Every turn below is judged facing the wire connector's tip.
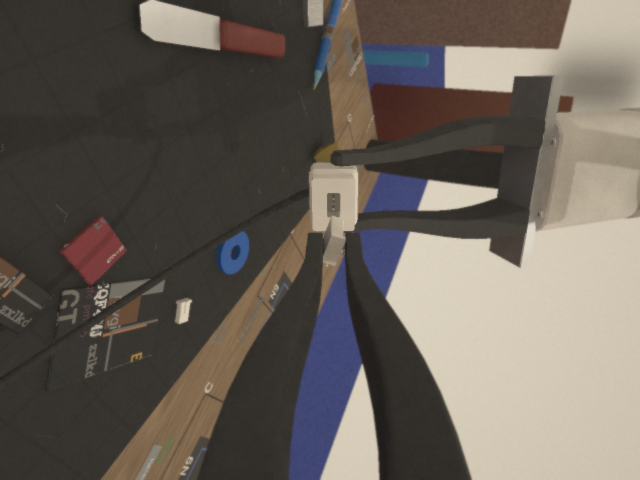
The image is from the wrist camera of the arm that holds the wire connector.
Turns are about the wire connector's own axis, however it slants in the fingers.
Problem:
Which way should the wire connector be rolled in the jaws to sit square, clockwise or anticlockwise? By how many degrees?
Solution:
Clockwise, 20°
